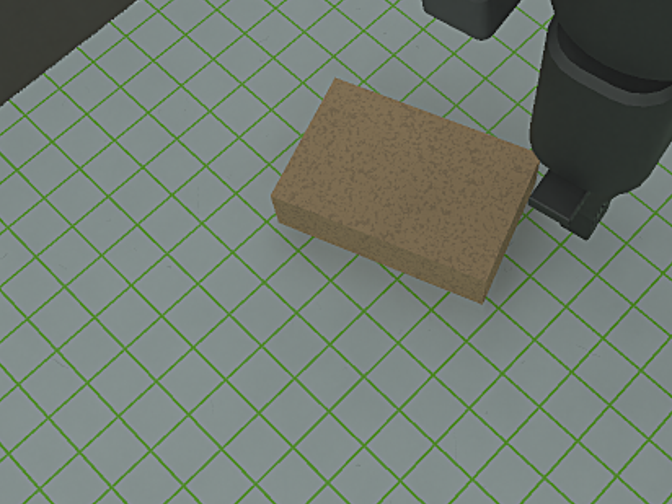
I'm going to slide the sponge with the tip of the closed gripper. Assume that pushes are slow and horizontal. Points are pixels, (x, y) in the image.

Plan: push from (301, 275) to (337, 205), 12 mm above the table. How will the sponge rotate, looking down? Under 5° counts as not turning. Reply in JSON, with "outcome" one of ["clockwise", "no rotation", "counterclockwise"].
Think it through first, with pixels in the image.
In the image, it goes mostly up.
The center of mass is at (407, 189).
The push's line passes left of the center of mass.
Pushing up, left of the center of mass, turns it clockwise.
Answer: {"outcome": "clockwise"}
